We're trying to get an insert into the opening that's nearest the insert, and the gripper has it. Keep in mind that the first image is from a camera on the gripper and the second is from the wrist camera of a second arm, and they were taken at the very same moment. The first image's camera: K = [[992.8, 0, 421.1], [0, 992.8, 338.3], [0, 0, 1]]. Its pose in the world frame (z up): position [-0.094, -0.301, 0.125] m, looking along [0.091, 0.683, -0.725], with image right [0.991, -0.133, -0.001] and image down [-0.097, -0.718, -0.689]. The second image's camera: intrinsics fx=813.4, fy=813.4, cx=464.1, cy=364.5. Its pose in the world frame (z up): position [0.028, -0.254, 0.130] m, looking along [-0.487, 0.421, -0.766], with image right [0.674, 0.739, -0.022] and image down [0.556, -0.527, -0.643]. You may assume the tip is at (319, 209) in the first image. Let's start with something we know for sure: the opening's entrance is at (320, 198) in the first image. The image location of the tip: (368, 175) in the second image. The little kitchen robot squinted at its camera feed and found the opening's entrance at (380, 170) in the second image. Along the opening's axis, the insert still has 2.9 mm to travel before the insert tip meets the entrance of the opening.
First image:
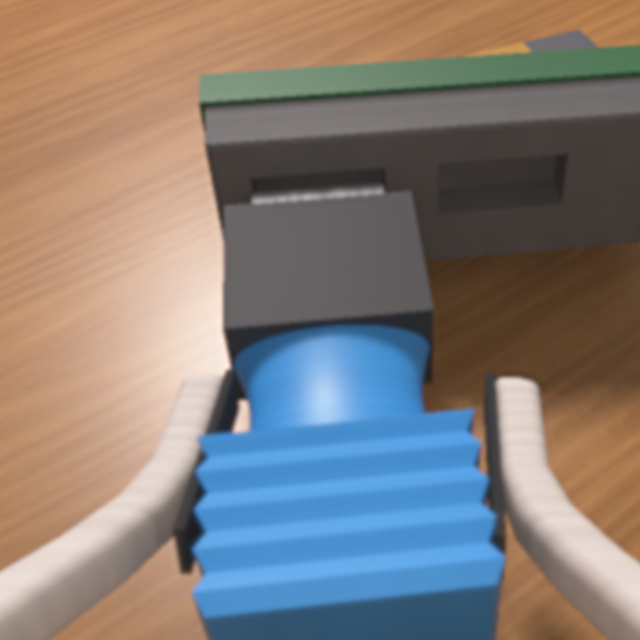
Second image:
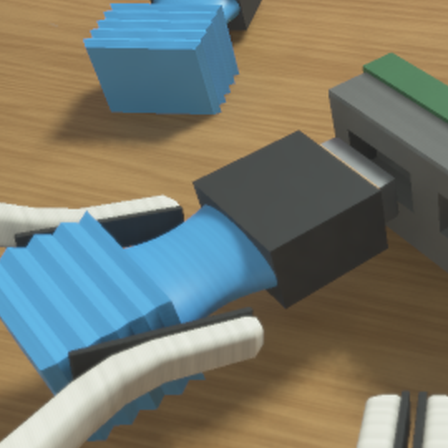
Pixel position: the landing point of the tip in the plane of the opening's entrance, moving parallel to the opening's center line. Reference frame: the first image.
(318, 197)

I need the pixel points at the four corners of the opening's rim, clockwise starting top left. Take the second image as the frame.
(347, 129), (410, 172), (413, 213), (353, 169)

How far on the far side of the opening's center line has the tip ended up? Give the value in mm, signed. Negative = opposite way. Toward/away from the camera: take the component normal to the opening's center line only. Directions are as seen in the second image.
0

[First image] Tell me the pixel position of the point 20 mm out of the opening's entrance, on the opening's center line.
(328, 281)

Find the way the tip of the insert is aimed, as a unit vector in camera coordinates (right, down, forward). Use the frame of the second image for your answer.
[0.74, -0.52, 0.41]

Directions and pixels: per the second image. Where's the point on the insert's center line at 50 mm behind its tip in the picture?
(159, 287)

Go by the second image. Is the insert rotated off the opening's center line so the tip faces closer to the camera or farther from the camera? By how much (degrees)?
0°

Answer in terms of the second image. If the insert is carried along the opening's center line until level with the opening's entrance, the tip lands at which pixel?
(379, 169)

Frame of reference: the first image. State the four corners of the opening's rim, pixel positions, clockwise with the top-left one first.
(250, 178), (385, 167), (386, 218), (258, 228)

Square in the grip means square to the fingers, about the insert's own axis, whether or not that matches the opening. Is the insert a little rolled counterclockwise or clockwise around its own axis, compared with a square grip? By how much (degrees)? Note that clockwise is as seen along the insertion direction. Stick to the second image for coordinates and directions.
0°

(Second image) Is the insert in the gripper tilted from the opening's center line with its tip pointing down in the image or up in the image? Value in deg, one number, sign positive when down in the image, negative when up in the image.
0

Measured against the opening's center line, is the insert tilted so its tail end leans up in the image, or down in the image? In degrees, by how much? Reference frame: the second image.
0°
